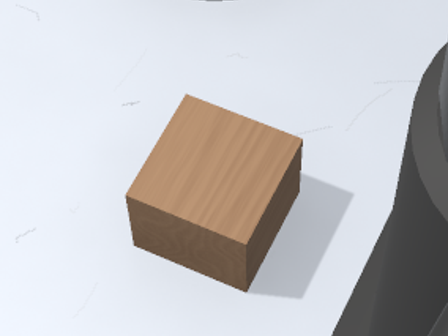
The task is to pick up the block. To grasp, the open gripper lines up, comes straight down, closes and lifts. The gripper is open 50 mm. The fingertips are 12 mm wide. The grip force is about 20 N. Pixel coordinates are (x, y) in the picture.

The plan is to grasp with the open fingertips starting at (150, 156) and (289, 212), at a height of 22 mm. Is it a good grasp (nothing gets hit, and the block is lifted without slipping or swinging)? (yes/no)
yes
